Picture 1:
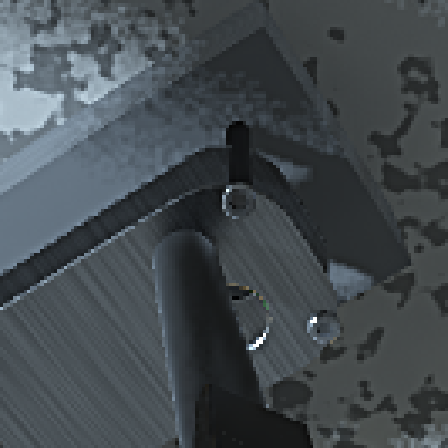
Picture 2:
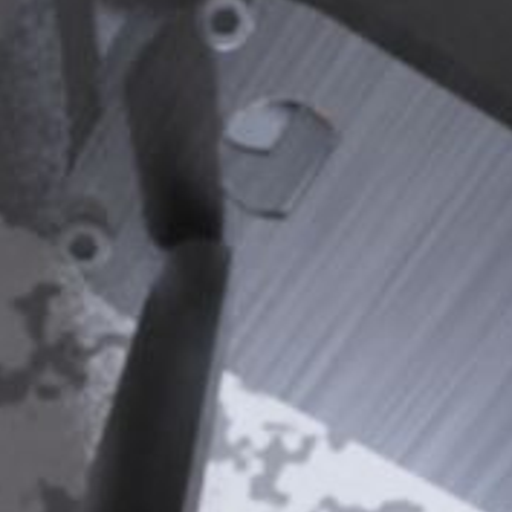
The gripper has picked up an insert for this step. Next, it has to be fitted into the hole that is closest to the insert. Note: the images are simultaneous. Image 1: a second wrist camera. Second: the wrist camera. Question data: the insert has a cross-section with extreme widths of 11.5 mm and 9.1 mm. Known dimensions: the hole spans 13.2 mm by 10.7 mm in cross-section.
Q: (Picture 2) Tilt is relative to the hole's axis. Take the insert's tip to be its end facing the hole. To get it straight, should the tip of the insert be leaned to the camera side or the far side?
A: Lean it 5° to the camera side.
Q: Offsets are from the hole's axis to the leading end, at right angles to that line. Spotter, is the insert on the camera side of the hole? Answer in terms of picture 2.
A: No
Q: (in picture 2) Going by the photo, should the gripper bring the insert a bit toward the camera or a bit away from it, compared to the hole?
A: A bit toward the camera, 11.4 mm.
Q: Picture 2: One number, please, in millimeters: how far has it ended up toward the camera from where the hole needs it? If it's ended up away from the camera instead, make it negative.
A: -11.4 mm
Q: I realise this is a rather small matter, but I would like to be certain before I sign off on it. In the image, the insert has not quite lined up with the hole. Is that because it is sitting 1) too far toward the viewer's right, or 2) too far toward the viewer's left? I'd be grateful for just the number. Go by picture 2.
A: 2
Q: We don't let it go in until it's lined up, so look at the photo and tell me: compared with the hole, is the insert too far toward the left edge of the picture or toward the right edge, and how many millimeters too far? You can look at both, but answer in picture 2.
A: Toward the left edge, 10.8 mm
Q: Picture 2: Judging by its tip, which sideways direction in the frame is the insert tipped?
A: Right
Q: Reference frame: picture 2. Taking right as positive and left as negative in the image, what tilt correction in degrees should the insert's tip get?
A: -6°
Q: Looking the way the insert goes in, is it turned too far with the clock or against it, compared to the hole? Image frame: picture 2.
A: Against it
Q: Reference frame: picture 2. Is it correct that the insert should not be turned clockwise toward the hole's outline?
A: No
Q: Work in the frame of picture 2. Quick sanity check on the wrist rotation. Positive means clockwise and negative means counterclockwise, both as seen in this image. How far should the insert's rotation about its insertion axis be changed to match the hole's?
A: 31°
